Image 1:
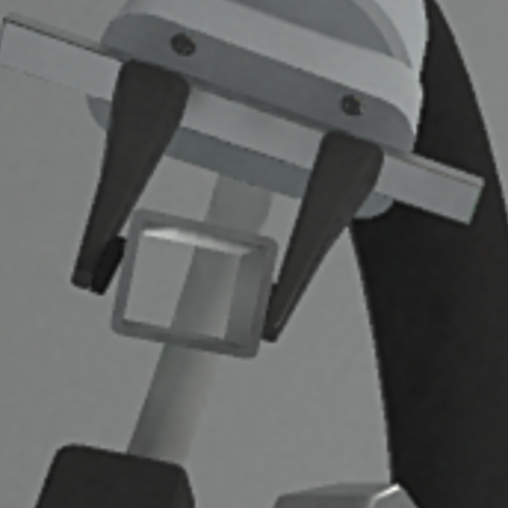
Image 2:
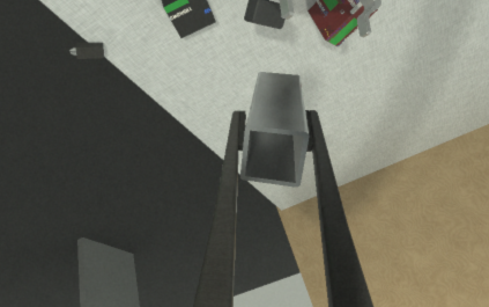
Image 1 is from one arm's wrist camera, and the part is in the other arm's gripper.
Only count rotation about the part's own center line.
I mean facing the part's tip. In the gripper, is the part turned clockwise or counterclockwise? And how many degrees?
6° counterclockwise
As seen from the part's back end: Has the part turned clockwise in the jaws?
yes
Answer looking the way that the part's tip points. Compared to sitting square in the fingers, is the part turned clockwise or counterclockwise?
clockwise
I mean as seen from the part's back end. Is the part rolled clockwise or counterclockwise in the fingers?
clockwise
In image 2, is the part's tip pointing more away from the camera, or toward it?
away
